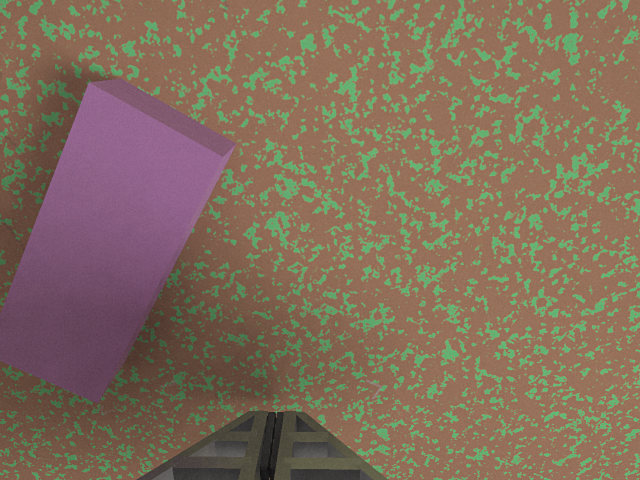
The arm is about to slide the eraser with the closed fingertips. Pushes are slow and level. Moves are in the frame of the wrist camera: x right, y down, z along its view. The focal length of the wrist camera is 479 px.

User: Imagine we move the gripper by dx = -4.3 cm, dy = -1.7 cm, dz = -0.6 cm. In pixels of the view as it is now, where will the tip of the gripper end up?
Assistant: (60, 346)

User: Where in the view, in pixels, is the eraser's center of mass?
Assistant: (108, 250)

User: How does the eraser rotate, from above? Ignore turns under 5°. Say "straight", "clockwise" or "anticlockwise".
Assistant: clockwise
